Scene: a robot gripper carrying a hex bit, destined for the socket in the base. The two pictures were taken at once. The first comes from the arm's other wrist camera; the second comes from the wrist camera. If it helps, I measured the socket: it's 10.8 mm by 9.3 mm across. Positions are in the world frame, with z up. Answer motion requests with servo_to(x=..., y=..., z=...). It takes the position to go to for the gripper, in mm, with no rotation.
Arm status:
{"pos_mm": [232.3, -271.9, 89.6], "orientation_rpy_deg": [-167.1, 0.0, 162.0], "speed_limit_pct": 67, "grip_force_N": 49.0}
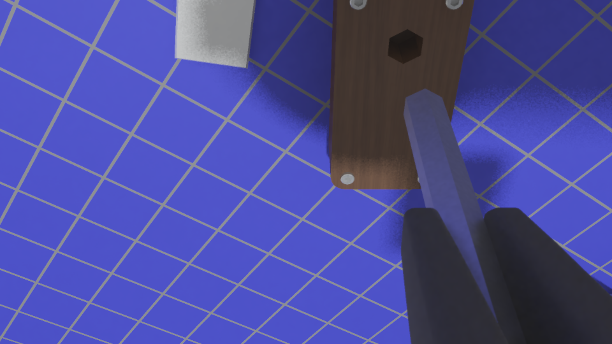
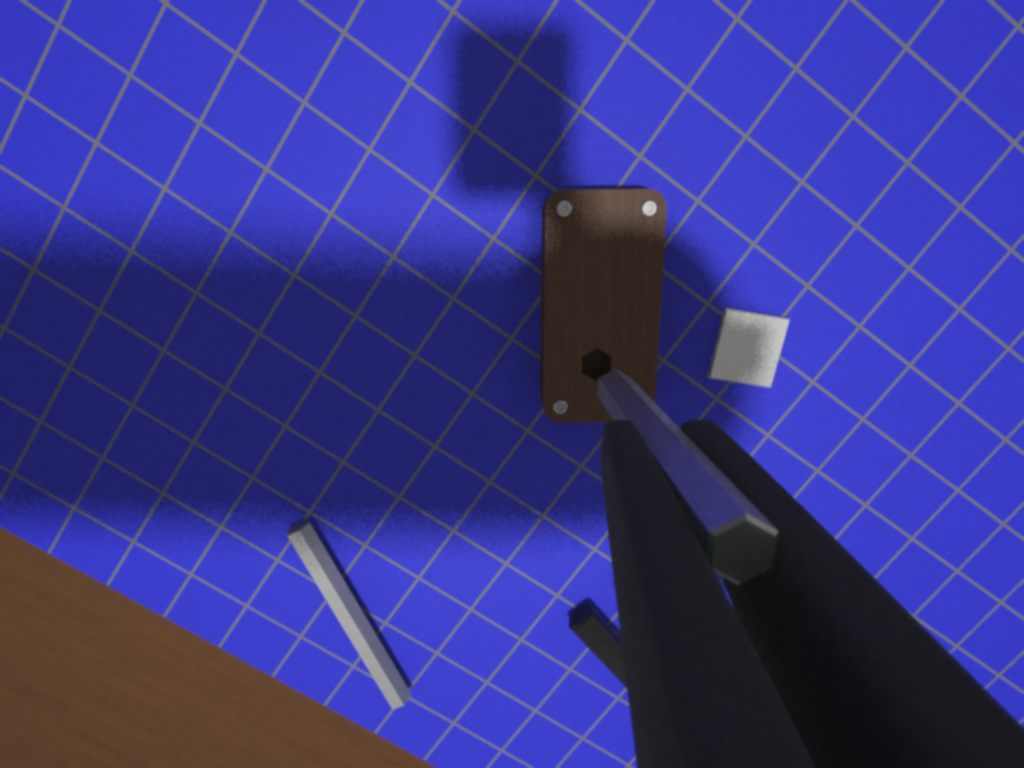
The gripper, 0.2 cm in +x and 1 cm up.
servo_to(x=234.3, y=-271.9, z=99.6)

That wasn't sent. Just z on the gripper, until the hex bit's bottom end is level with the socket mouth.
servo_to(x=232.3, y=-271.9, z=60.5)
